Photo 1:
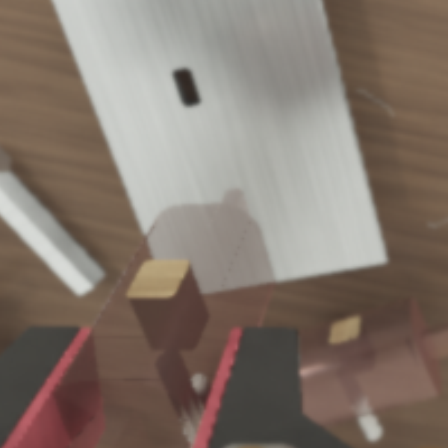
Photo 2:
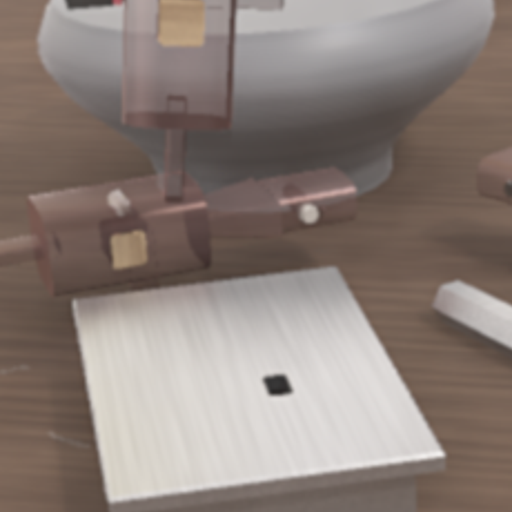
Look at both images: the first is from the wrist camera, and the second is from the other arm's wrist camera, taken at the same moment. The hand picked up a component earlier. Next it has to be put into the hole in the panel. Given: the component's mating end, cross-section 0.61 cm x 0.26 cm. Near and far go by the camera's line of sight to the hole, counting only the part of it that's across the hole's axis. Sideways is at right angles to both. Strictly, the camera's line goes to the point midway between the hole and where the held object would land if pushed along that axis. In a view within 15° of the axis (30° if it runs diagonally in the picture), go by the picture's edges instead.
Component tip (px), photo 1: (238, 204)
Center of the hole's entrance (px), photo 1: (186, 87)
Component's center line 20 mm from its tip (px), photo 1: (192, 306)
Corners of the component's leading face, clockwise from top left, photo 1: (225, 188), (242, 187), (252, 220), (235, 221)
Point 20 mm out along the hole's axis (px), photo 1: (151, 135)
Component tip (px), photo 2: (173, 199)
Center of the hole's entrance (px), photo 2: (277, 385)
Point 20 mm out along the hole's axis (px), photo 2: (268, 250)
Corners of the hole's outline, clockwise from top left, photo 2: (261, 376), (285, 373), (294, 393), (269, 397)
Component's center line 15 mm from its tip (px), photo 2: (177, 88)
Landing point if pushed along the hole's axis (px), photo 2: (189, 362)
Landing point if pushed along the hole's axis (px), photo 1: (266, 135)

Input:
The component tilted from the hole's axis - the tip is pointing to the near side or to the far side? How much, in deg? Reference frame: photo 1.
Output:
11° to the near side

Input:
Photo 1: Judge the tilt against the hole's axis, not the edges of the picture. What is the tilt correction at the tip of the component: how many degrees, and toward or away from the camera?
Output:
11° away from the camera

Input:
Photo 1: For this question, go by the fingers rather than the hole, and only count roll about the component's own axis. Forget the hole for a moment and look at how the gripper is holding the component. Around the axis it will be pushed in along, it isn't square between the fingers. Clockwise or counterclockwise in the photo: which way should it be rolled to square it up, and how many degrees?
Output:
clockwise, 9 degrees

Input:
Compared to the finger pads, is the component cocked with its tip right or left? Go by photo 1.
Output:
Right

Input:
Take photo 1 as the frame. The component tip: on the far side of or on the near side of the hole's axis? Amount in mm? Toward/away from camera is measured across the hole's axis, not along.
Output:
0.8 mm to the far side

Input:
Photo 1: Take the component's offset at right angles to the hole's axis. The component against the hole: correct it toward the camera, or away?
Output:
toward the camera
